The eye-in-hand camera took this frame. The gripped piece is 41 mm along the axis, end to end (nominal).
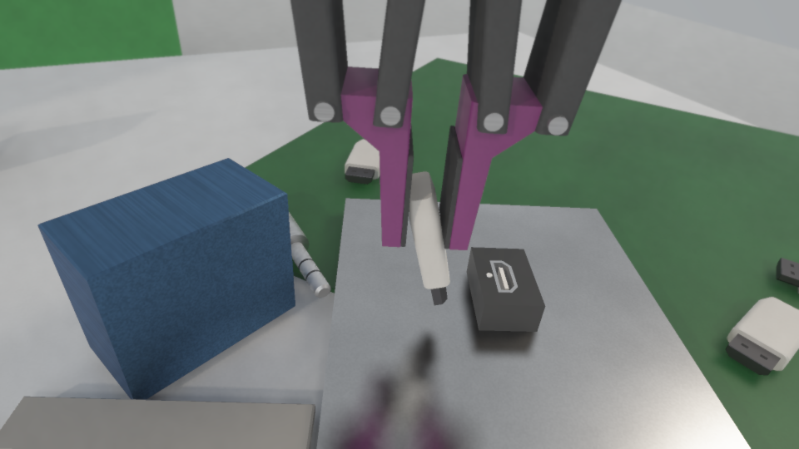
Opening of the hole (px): (504, 276)
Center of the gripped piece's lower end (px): (439, 289)
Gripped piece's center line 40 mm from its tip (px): (419, 187)
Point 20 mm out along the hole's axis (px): (515, 229)
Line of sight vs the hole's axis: 51°
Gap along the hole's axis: 1.9 mm
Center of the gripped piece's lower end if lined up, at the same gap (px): (505, 272)
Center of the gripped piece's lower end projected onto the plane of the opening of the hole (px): (438, 294)
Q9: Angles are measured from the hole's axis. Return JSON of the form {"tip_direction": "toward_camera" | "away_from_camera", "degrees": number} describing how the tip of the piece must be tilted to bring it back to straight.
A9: {"tip_direction": "toward_camera", "degrees": 4}
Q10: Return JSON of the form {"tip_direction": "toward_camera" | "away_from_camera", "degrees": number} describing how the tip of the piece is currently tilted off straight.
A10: {"tip_direction": "away_from_camera", "degrees": 4}
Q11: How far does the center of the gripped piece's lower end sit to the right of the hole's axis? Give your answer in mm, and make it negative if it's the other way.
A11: -20.3
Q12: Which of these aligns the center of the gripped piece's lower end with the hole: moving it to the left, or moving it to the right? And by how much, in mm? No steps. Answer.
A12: Right, 20.3 mm
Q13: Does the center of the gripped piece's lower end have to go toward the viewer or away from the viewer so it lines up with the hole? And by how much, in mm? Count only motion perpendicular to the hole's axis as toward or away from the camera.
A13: Away, 16.4 mm
